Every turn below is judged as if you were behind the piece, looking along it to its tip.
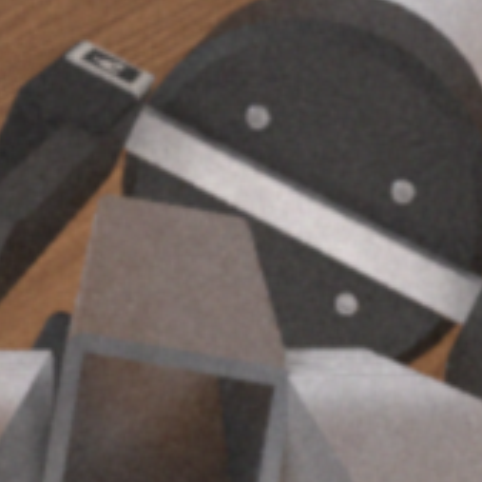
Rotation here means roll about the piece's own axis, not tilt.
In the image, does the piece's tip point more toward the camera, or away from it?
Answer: away
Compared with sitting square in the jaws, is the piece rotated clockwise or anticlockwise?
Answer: clockwise
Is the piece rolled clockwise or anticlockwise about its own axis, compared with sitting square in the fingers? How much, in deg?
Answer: clockwise, 10°
